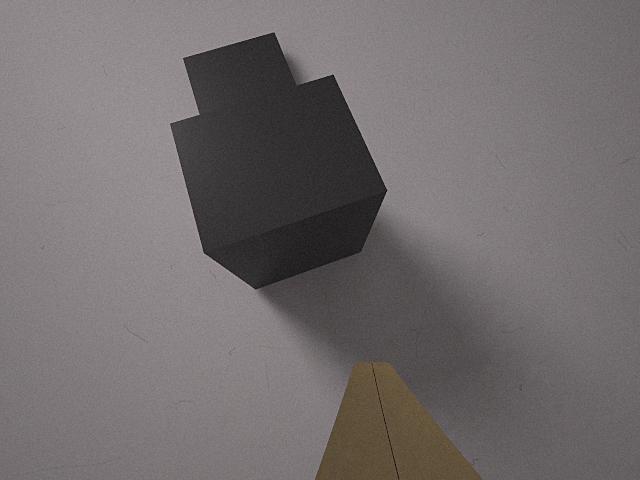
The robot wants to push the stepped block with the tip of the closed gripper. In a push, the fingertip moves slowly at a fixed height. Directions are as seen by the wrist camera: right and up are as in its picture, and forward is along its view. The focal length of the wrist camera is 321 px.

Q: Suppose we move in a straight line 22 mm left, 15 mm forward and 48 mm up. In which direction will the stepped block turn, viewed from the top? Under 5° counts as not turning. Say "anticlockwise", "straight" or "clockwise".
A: straight

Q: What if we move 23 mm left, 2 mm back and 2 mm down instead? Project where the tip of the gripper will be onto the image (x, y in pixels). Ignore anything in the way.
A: (286, 379)

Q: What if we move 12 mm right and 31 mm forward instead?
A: (390, 335)

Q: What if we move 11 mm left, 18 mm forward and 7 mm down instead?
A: (328, 368)

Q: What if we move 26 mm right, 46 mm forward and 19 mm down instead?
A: (414, 368)

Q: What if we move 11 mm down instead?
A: (370, 406)

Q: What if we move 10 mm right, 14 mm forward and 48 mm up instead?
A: (393, 204)

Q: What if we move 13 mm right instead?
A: (416, 368)

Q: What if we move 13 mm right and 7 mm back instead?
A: (426, 378)
